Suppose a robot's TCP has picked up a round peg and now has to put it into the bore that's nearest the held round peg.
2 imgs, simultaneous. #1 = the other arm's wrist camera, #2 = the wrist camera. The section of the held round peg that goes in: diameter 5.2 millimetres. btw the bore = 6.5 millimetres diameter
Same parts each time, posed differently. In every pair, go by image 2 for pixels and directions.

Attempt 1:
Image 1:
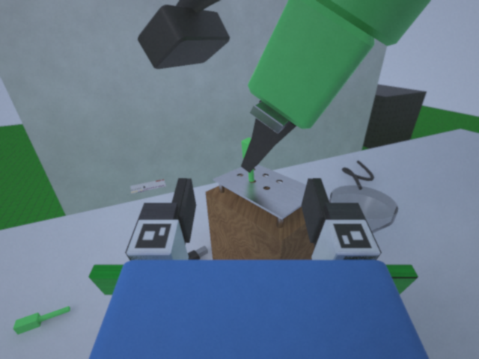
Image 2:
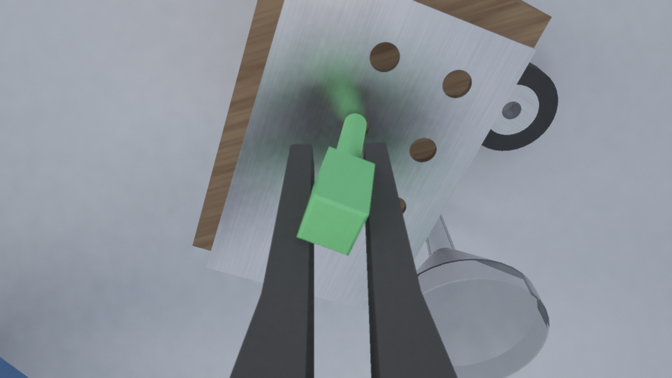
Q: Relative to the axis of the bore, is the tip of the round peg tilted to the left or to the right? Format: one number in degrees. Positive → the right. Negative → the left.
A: 7
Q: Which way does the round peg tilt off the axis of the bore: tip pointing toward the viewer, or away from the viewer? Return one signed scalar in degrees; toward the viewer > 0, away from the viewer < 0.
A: -1
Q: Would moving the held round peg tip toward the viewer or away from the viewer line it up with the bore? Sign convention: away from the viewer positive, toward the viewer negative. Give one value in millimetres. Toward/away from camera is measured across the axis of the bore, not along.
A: 1.2
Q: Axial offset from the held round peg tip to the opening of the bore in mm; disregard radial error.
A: 0.4 mm

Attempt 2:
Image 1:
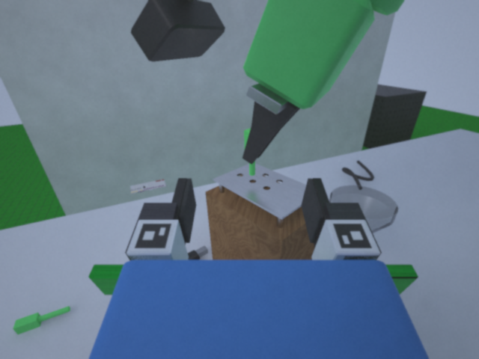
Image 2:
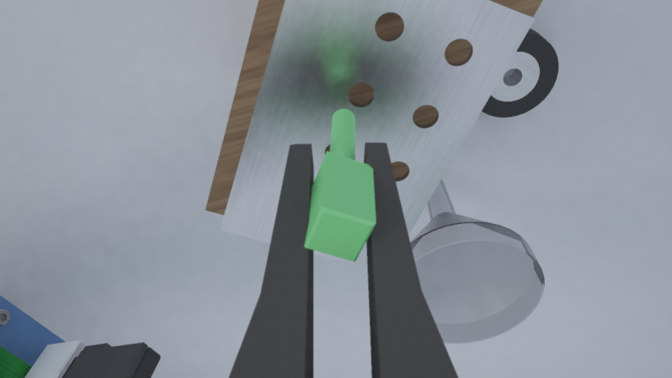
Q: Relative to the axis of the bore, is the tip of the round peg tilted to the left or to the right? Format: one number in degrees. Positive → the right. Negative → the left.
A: 2
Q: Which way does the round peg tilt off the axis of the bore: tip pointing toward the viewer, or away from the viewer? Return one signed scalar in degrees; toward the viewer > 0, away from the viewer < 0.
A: 0
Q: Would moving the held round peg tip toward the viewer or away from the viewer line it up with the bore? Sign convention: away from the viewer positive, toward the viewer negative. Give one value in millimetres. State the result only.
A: -1.0
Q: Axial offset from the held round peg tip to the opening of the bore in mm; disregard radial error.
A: 9.4 mm

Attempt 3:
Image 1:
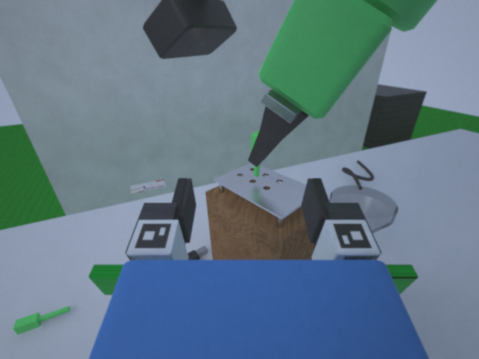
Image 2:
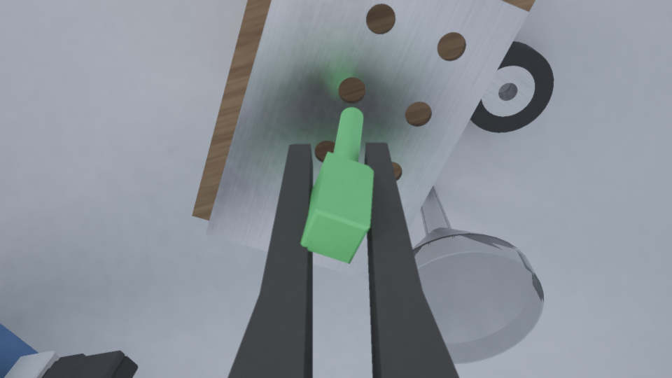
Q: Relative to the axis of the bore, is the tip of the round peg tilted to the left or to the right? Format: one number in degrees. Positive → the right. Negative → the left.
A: 7
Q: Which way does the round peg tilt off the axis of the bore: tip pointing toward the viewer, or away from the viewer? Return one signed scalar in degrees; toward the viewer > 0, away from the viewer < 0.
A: 5
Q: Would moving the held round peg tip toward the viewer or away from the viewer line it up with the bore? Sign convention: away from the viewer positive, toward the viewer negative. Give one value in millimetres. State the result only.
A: -3.6
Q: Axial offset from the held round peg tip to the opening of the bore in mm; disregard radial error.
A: 7.0 mm
